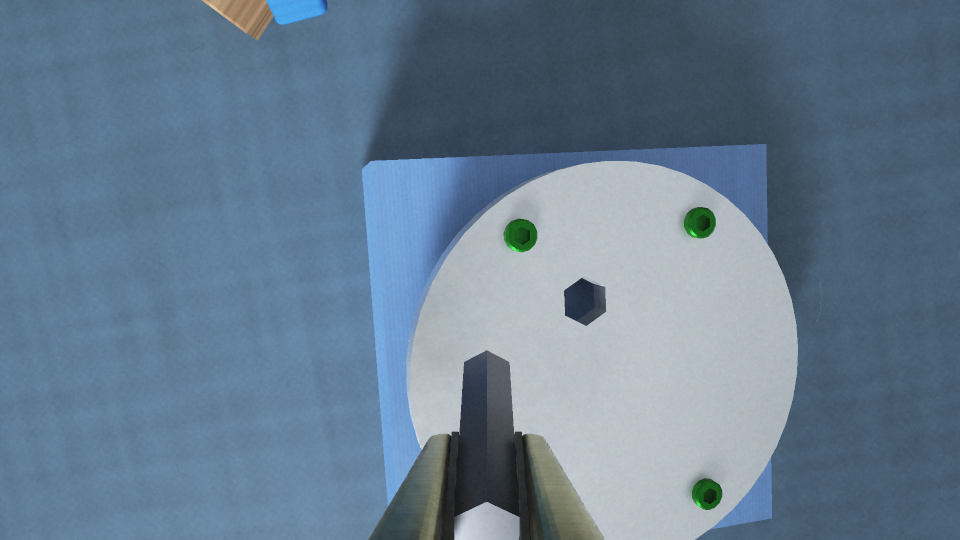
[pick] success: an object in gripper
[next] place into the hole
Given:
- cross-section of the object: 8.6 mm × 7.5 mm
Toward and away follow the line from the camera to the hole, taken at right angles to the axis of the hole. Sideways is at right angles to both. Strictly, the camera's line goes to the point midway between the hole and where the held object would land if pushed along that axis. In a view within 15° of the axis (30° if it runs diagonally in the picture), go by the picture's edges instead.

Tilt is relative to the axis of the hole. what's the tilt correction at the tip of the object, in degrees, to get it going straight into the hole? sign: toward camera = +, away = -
+3.5°
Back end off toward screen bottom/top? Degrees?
Toward screen bottom, 20.3°
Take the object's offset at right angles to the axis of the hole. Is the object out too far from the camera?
No
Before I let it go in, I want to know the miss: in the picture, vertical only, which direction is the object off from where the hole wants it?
Down
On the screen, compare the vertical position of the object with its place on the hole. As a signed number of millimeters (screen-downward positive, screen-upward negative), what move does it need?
-20.0 mm
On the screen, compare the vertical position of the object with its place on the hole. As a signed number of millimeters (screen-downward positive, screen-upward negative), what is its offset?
+20.0 mm
